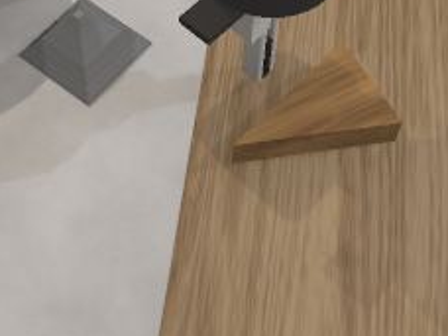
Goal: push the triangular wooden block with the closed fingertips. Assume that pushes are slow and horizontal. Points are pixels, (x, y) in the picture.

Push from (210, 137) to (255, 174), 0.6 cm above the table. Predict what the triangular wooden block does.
It slides, and turns counterclockwise by about 20° (seen from above).
